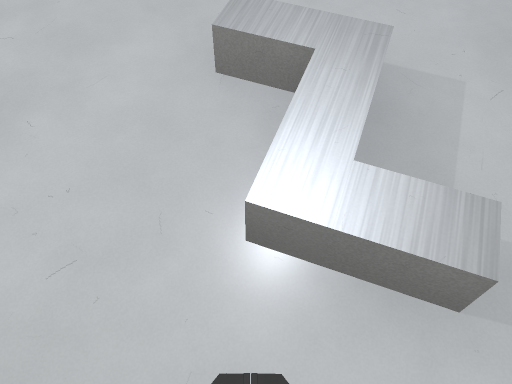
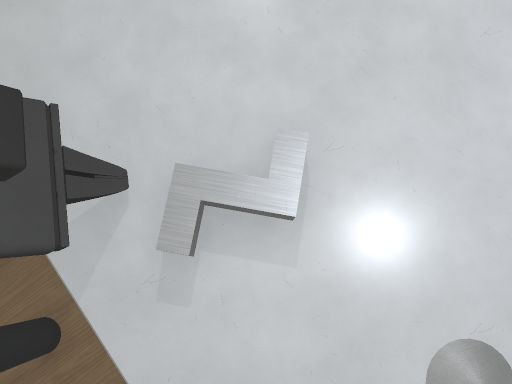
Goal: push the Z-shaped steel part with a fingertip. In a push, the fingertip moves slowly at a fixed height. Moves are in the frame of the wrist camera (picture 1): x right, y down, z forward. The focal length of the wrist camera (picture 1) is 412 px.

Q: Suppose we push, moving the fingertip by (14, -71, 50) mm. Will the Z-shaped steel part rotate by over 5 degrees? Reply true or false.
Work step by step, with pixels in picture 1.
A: The push goes from (250, 378) to (286, 139).
In picture 1, it goes mostly up.
The center of mass is at (327, 122). Projected to the push's height, it's at (324, 132).
The push's line passes left of the center of mass.
Pushing up, left of the center of mass, turns it clockwise.
Answer: true
